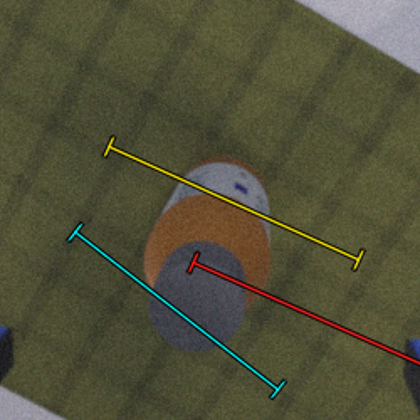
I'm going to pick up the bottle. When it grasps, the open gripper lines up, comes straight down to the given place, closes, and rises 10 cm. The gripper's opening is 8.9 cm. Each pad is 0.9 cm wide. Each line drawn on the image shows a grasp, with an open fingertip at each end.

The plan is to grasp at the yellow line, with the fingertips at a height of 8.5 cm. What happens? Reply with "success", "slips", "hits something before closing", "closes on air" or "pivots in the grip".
closes on air
